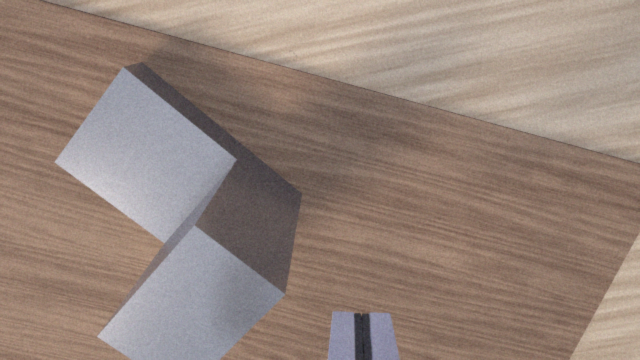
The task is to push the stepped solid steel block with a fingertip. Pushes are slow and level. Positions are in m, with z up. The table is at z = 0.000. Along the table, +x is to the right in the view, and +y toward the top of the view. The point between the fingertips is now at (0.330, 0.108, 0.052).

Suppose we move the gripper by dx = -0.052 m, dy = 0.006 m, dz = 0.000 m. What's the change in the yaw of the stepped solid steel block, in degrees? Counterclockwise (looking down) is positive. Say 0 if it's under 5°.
-24

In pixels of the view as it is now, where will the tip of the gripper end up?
(171, 304)

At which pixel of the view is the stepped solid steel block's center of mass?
(199, 222)

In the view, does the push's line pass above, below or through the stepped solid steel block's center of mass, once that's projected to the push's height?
Below it
